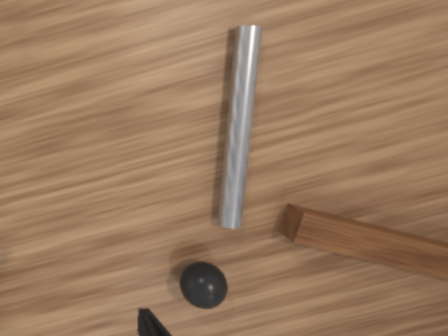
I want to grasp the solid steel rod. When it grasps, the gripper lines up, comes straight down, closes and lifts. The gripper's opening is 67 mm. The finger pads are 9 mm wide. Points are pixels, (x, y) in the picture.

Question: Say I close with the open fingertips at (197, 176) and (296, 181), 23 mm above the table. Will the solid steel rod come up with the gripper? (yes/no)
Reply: no
